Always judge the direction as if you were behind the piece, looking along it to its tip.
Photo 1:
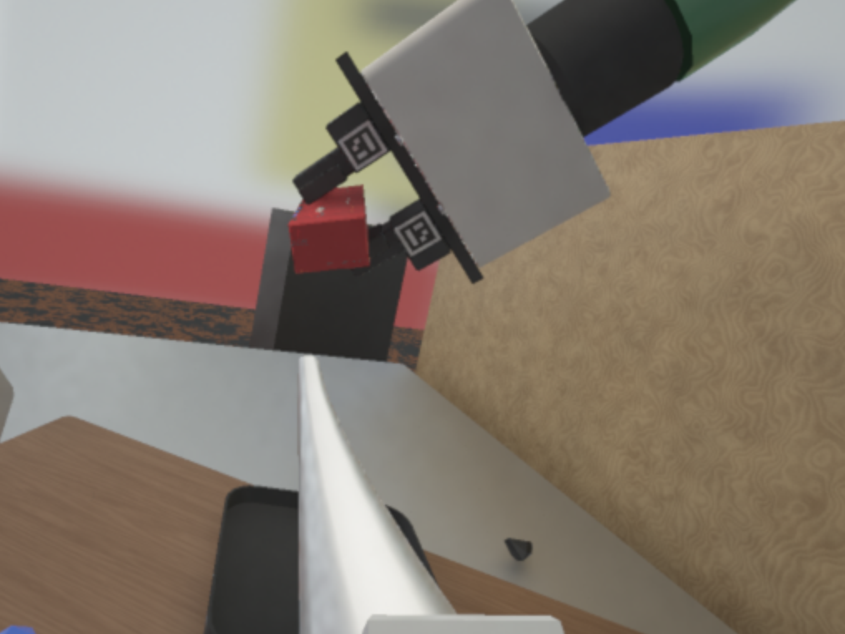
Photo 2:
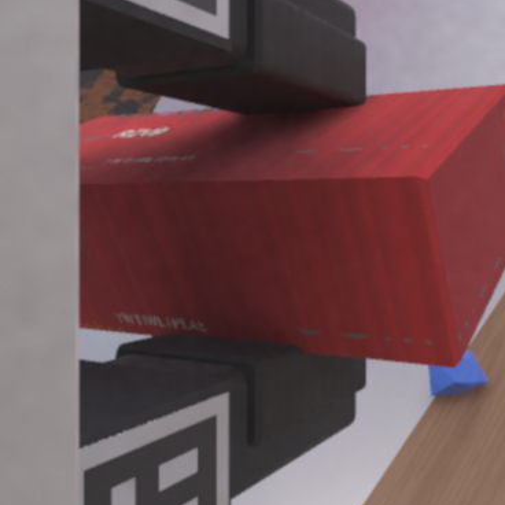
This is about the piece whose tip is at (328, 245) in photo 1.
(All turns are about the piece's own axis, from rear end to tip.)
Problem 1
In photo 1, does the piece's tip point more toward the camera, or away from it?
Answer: Toward
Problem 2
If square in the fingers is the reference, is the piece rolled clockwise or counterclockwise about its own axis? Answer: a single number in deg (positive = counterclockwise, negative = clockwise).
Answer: +26
